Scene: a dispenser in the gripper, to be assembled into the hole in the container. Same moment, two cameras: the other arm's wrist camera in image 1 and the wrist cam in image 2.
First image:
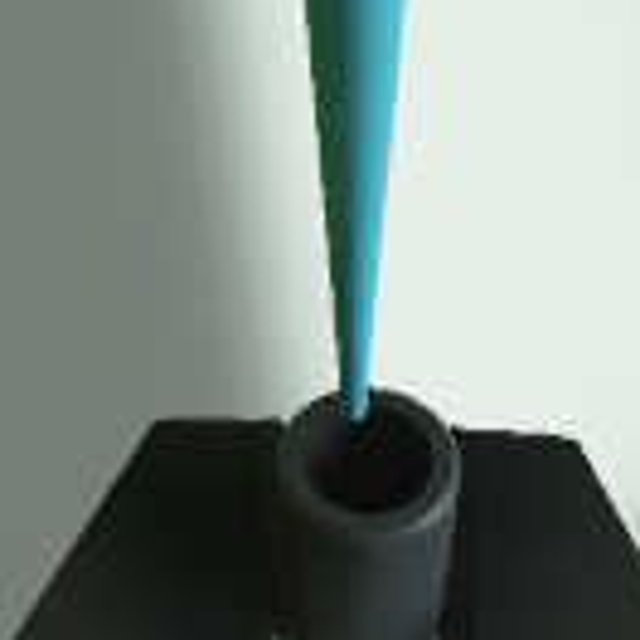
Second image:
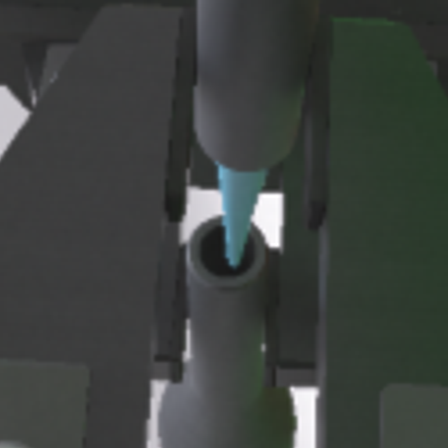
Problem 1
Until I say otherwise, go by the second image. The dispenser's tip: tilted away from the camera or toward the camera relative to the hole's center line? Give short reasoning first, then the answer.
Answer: Tip at (234, 261)
50 mm back along its center line: (251, 74)
If it were straight, that would be at (236, 6)
The difference has a component of 64.8 px toward the camera
At about 9.77 px/mm, that's 64.8 / 9.77 = 6.6 mm
Its rear end leans asin(6.6 / 50) = 8° that way, so its tip points away from the camera
Answer: Away
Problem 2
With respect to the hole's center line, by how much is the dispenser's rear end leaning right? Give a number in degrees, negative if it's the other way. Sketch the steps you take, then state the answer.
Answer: Tip at (234, 261)
50 mm back along its center line: (251, 74)
If it were straight, that would be at (236, 6)
The difference has a component of 14.9 px right
At about 11.75 px/mm, that's 14.9 / 11.75 = 1.3 mm
Its rear end leans asin(1.3 / 50) = 1° that way, so its tip points left
Answer: 1
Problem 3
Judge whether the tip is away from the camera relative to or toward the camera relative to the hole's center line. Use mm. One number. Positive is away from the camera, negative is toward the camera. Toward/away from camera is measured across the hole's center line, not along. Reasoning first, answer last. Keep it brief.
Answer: The second image: tip at (234, 261), hole at (227, 251)
The first image: tip at (353, 411), hole at (368, 458)
Let g be the gap along the axis, d the offset away from the second image's camera, and s the offset to the right in the second image
s ≈ 0.8 mm
In the second image it looks -1.1 mm out along the axis: 0.43 g + 0.9 d = -1.1
In the first image it looks 2.4 mm out along the axis: 0.55 g - 0.83 d - 0.07 s = 2.4
Solving: g = 1.5 mm, d = -1.9 mm
Answer: -1.9
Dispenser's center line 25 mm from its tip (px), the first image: (355, 19)
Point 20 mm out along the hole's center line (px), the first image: (385, 206)
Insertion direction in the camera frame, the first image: [-0.01, 0.63, 0.78]
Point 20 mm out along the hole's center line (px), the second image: (227, 165)
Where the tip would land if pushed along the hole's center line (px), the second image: (234, 266)
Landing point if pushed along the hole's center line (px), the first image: (352, 427)
